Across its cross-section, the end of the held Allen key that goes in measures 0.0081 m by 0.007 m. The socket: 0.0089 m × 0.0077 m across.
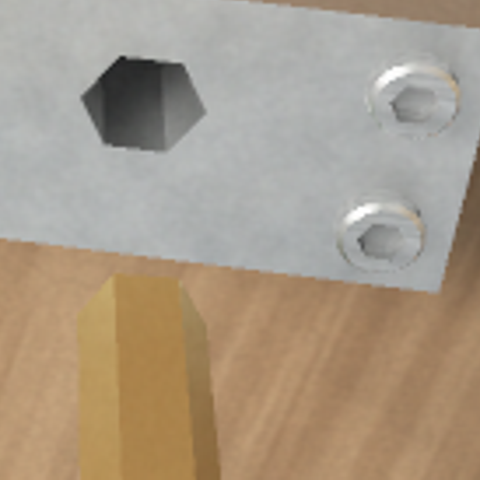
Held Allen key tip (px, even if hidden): (141, 313)
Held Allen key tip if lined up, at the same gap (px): (154, 266)
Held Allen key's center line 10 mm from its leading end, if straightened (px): (148, 435)
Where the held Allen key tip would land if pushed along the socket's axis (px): (132, 149)
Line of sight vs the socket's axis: 37°
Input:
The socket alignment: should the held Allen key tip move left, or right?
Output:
Right
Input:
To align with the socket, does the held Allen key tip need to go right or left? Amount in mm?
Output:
1.0 mm right
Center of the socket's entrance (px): (143, 105)
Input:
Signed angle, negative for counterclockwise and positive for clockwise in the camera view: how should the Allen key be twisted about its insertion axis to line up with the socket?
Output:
4°
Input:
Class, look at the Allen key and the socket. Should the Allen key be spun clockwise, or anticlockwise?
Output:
clockwise
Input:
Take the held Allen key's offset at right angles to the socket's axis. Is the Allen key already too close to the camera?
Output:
No
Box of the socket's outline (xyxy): [83, 57, 203, 152]
